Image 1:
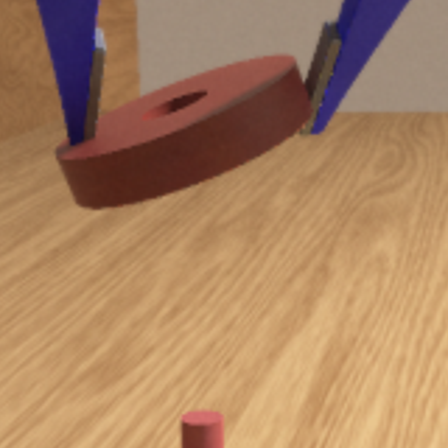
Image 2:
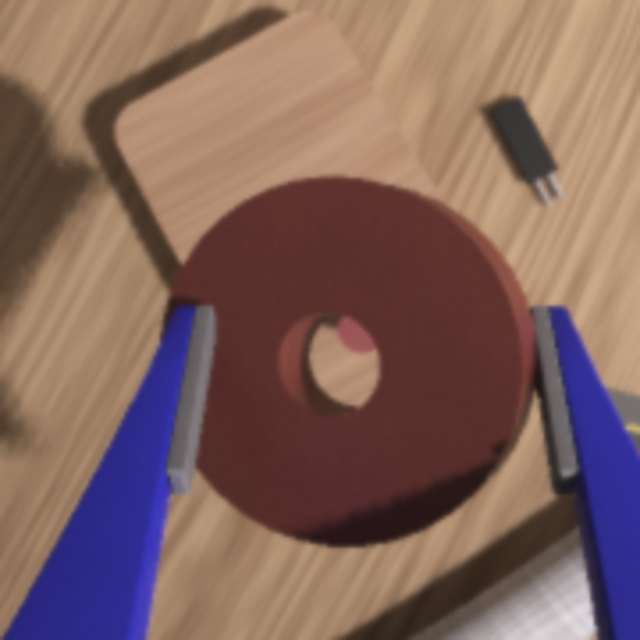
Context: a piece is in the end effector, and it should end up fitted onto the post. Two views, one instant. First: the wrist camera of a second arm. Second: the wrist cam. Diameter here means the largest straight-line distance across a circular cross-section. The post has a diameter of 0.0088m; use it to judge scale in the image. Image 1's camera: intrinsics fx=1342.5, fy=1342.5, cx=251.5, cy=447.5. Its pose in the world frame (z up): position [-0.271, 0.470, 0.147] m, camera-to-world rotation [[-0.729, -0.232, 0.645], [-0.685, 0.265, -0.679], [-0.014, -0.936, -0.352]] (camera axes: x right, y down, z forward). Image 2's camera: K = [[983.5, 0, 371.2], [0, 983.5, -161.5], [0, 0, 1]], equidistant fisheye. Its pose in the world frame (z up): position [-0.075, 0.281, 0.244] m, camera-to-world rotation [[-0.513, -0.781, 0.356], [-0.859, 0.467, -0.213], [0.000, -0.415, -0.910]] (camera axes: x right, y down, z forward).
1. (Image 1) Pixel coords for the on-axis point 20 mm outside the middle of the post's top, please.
[199, 322]

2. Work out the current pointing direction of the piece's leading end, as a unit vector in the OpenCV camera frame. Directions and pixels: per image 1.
[0.34, 0.85, 0.41]

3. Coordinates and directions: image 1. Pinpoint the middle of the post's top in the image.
[201, 417]

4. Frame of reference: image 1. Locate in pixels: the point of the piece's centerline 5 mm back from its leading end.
[183, 130]

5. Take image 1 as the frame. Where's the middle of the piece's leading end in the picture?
[193, 155]

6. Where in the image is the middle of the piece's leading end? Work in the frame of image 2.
[356, 358]

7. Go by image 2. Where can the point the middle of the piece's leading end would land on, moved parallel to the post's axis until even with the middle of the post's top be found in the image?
[361, 330]

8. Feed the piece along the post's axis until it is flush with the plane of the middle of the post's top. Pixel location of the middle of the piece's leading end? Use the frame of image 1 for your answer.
[200, 417]

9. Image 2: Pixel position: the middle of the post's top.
[362, 330]

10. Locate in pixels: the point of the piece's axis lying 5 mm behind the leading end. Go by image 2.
[342, 361]

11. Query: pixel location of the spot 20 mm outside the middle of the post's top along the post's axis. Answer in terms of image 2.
[360, 339]

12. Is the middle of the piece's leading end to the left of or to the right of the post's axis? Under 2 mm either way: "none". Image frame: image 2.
none

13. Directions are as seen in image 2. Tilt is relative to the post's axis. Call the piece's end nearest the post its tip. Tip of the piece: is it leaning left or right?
Right.

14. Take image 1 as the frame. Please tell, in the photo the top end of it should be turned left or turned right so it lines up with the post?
right
